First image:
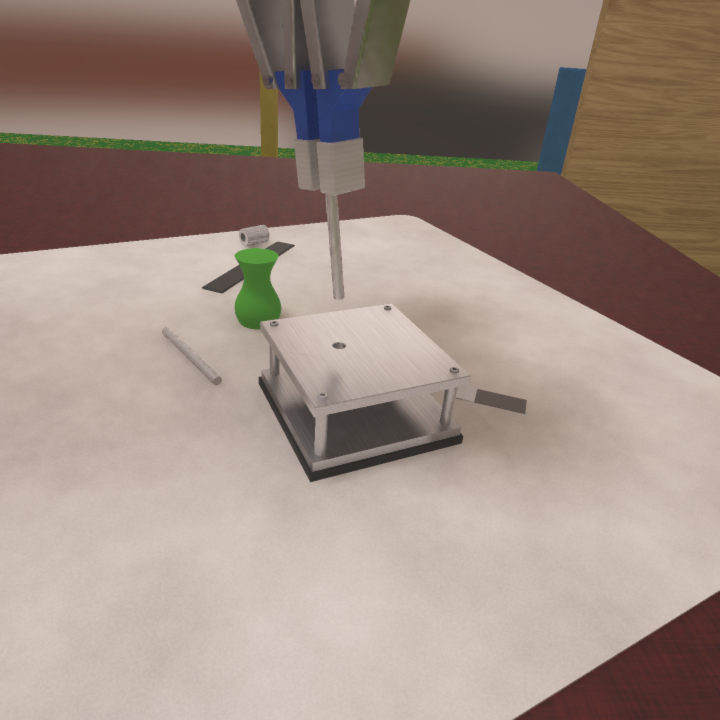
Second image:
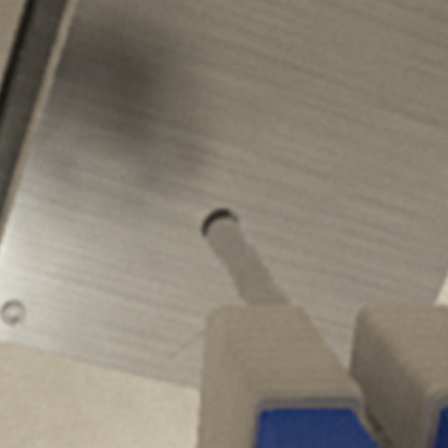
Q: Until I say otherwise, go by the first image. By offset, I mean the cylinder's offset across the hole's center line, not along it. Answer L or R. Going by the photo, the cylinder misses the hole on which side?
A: L
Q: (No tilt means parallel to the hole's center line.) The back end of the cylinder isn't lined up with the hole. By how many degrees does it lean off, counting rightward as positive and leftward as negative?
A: -7°
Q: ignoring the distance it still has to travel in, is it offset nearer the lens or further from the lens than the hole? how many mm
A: further from the lens, 8 mm
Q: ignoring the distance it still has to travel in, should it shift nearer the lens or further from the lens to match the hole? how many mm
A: nearer the lens, 8 mm
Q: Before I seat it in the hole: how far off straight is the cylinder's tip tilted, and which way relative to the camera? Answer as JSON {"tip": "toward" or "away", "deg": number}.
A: {"tip": "toward", "deg": 2}
